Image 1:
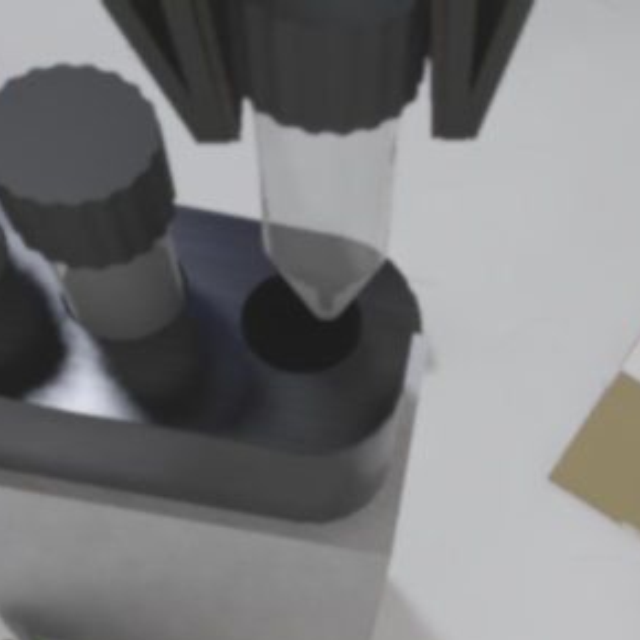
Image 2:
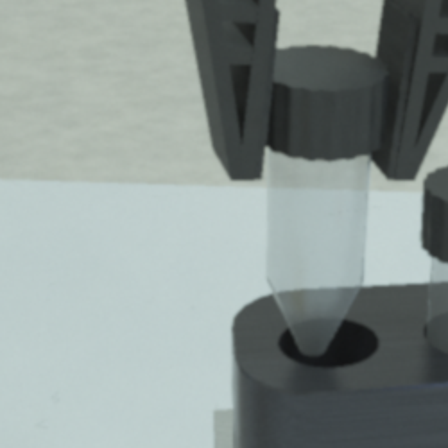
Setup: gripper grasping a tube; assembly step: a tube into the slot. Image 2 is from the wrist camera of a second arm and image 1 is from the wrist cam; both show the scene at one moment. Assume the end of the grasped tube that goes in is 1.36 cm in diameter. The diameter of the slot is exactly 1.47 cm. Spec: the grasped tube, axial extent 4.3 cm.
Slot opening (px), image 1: (301, 320)
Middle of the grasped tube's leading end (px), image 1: (326, 307)
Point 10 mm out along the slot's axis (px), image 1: (299, 269)
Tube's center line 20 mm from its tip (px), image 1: (326, 183)
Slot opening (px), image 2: (328, 341)
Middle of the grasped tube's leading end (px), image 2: (312, 349)
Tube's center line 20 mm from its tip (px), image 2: (317, 226)
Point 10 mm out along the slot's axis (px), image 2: (330, 280)
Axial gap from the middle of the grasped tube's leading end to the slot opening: 0.2 mm
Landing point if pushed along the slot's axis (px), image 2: (312, 351)
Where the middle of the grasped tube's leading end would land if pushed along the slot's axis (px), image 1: (326, 309)
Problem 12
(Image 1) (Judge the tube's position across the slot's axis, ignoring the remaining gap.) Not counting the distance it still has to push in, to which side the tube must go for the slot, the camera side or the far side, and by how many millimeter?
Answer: To the camera side, 1.7 mm.
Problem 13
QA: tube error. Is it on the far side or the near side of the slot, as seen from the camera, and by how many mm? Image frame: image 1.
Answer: Far side, 1.7 mm
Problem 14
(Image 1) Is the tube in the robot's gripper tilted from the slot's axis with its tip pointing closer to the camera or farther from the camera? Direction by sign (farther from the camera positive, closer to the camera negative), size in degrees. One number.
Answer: -3
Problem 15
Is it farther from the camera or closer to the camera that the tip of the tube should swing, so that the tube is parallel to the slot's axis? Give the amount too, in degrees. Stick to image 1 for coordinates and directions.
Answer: 3° farther
